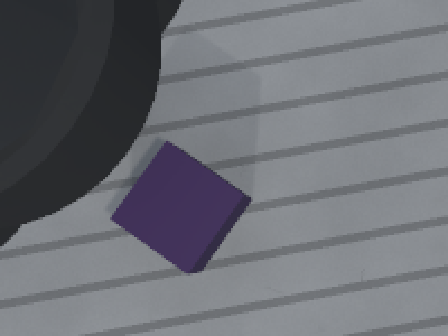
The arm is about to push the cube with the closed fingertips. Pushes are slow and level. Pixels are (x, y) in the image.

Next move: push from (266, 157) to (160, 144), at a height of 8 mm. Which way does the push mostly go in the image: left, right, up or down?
left

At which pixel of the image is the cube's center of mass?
(184, 208)

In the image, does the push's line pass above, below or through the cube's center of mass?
Above it

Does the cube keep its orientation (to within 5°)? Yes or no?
No
